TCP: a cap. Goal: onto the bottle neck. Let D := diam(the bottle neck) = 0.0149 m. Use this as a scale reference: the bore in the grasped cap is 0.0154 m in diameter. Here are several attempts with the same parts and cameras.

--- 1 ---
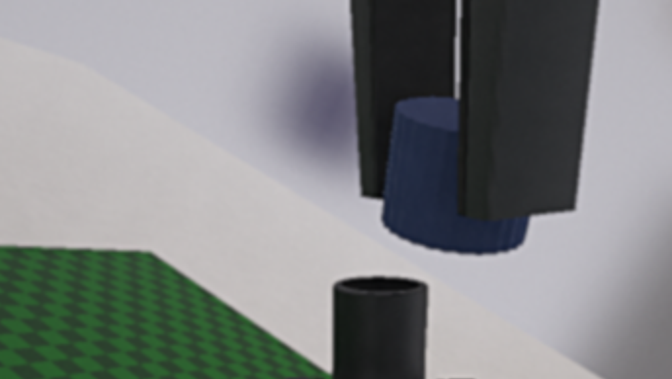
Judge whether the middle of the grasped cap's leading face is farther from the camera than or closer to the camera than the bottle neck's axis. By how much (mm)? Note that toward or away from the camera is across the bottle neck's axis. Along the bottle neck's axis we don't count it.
Closer, 10.9 mm
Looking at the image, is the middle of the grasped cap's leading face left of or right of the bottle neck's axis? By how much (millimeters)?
Right, 10.0 mm

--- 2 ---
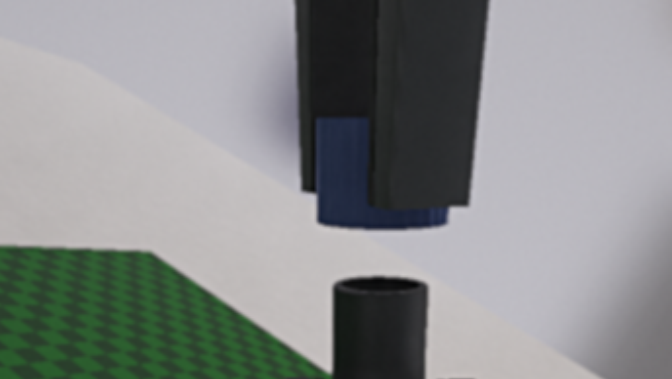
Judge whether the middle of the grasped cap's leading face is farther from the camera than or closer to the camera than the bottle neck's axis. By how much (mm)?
0.0 mm
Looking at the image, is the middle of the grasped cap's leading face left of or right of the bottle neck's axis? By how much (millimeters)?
0.0 mm

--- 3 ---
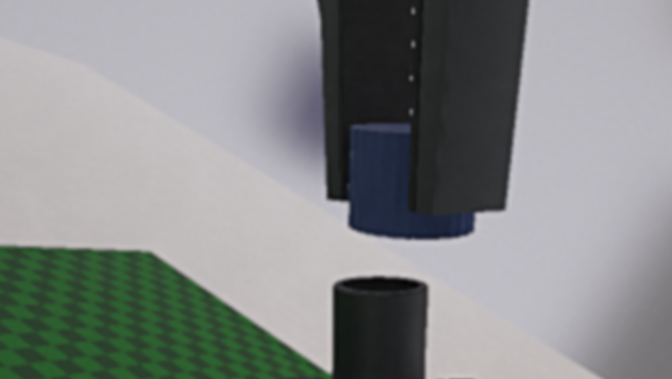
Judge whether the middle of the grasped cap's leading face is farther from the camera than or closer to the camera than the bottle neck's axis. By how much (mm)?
Farther, 4.8 mm
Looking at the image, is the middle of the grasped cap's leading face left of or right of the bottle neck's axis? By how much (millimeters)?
Right, 4.4 mm

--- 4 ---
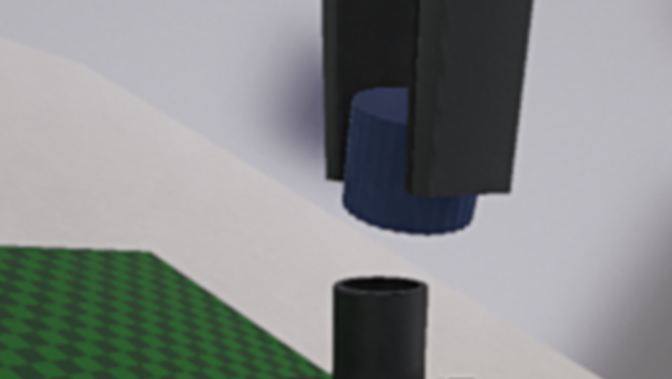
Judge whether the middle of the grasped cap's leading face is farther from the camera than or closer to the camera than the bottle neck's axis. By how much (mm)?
Closer, 0.4 mm
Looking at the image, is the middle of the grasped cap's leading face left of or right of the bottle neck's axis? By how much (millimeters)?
Right, 3.7 mm

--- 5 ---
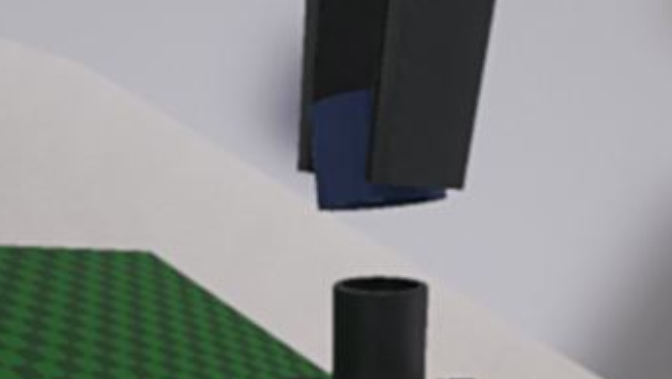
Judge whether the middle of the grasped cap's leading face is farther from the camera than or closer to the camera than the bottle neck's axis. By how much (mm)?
Farther, 2.5 mm
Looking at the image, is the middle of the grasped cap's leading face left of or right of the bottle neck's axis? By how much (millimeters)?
Left, 0.1 mm

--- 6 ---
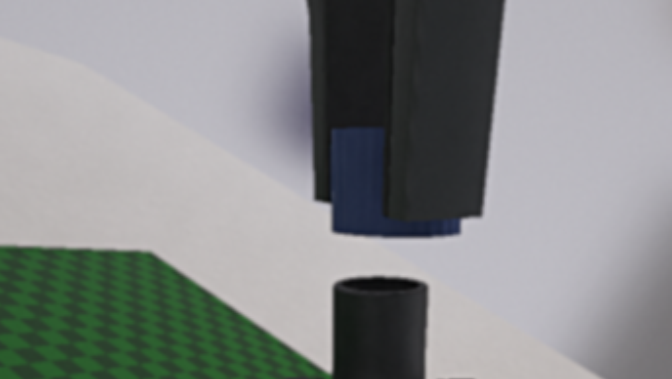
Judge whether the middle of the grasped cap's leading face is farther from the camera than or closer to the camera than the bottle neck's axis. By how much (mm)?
Farther, 1.2 mm
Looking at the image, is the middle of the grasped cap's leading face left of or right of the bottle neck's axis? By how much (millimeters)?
Right, 2.0 mm

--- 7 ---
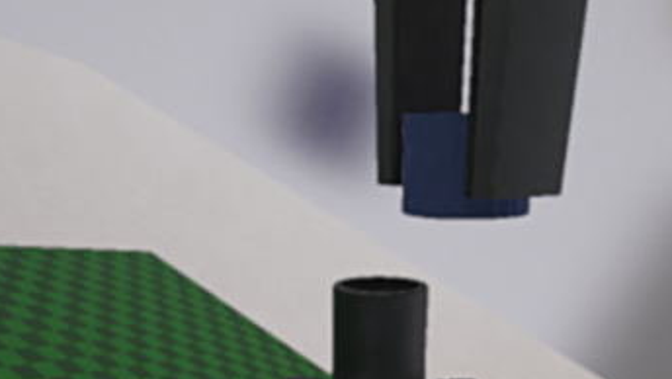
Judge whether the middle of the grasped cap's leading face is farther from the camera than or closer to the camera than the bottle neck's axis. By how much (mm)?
Farther, 6.9 mm
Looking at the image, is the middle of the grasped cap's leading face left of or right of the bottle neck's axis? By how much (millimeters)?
Right, 12.5 mm

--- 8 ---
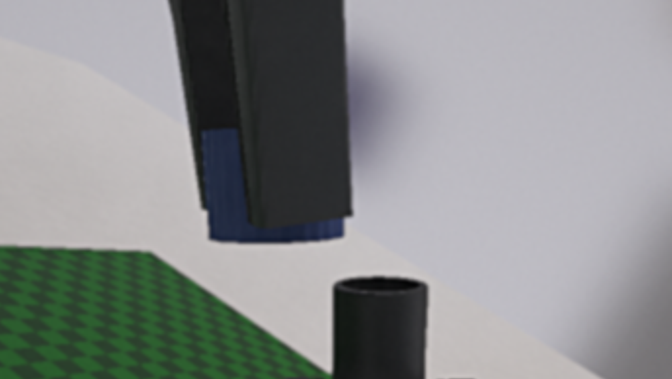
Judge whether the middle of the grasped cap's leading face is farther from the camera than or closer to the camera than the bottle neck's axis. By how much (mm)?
Closer, 5.1 mm
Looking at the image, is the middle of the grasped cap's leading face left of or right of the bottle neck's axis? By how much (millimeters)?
Left, 15.6 mm
